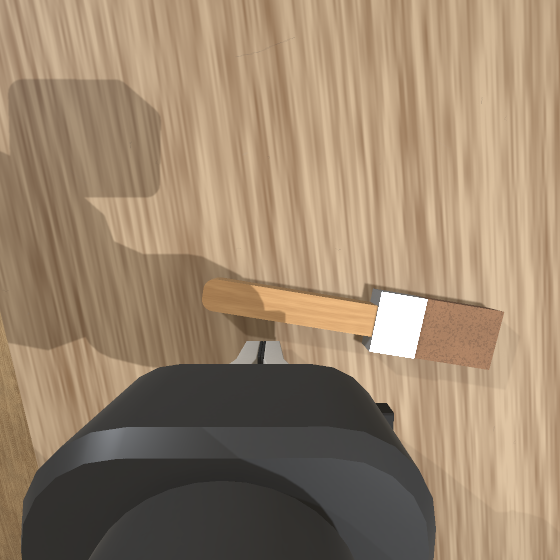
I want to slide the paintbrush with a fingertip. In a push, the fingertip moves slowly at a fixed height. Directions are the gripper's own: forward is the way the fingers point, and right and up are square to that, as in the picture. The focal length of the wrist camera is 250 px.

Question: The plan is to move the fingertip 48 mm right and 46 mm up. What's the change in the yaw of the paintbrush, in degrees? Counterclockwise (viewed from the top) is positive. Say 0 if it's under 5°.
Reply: -30

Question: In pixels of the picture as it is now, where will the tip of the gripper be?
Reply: (345, 273)
